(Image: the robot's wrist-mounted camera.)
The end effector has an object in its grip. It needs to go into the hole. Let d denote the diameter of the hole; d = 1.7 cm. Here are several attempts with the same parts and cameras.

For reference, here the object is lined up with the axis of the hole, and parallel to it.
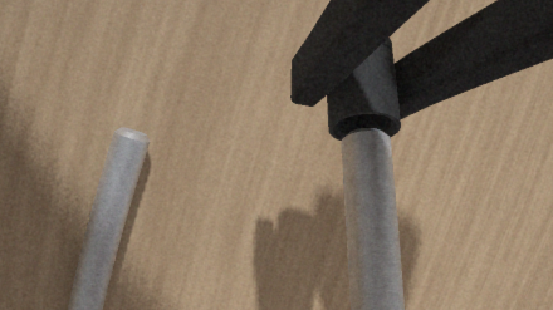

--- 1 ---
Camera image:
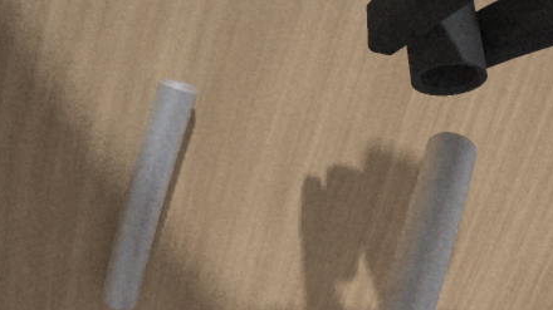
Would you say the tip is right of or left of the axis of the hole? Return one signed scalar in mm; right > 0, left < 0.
-0.9
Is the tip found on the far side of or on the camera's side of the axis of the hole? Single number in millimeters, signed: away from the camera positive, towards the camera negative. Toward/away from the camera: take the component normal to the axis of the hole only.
10.6
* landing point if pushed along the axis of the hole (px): (448, 94)

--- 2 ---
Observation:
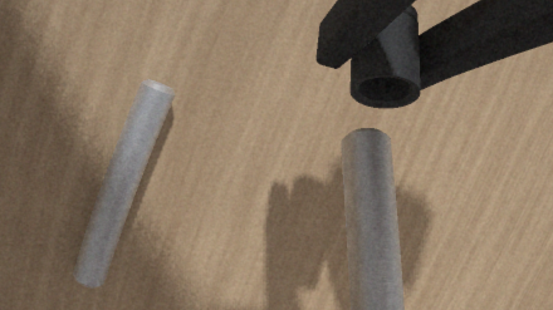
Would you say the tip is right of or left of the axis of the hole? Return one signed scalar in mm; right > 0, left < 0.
-6.1
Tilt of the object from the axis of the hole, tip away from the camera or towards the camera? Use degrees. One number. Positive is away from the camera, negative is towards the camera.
0
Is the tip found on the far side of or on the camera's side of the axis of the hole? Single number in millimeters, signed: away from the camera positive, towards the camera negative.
-0.8
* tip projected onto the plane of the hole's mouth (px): (366, 91)

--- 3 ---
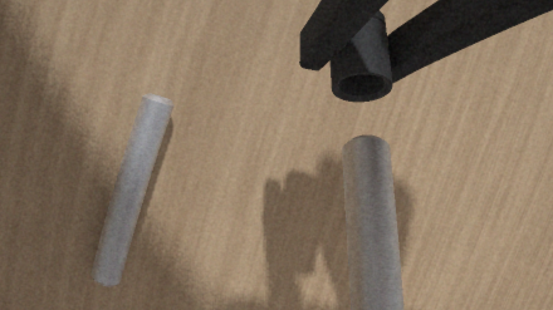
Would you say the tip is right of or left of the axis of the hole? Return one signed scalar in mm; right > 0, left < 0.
-0.4
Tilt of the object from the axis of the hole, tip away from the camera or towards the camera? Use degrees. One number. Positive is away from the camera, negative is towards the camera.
6
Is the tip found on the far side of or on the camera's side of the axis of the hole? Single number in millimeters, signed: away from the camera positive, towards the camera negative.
-17.3
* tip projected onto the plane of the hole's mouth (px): (359, 63)
